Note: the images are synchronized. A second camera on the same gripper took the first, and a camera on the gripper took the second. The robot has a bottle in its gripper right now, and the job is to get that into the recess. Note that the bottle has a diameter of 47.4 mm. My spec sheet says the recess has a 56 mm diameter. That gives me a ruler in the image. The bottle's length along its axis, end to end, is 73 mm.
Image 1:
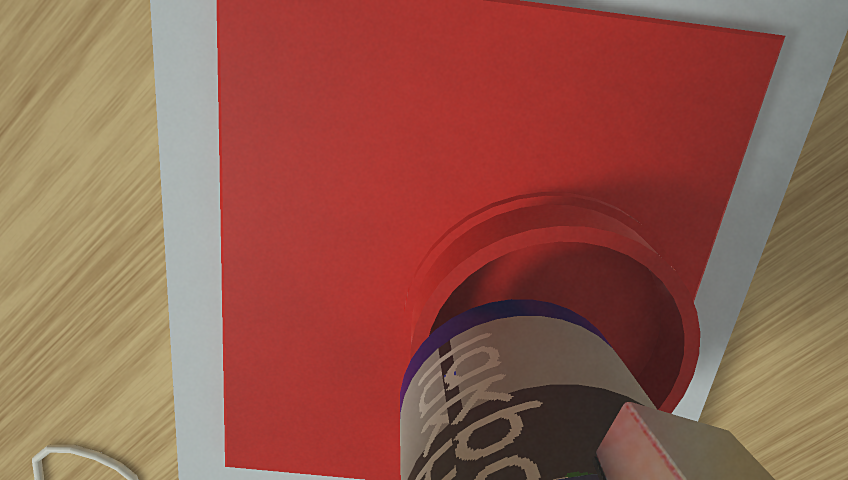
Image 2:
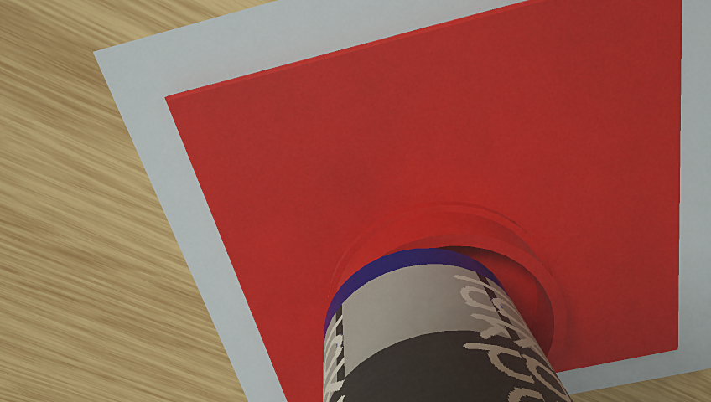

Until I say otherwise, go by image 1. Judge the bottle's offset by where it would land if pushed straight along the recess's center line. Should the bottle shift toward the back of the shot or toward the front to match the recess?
Toward the front

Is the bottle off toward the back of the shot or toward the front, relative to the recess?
Toward the back

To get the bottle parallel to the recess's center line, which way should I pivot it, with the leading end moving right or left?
right

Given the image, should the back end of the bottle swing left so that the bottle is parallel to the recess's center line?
yes

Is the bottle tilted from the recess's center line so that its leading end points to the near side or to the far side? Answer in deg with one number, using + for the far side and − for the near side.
1
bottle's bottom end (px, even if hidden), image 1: (509, 393)
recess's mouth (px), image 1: (554, 360)
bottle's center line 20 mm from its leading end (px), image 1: (531, 460)
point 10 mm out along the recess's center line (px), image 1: (565, 389)
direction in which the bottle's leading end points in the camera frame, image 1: [-0.05, -0.34, 0.94]
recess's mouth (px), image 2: (449, 338)
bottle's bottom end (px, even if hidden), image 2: (416, 324)
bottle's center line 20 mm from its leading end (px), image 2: (432, 384)
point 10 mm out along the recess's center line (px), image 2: (456, 364)
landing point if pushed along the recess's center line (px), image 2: (415, 317)
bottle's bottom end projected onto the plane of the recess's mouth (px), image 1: (507, 384)

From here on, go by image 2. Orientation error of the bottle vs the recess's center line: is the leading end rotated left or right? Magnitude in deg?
left, 2 deg

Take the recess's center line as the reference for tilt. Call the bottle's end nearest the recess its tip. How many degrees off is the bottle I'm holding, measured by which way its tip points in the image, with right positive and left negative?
-2°
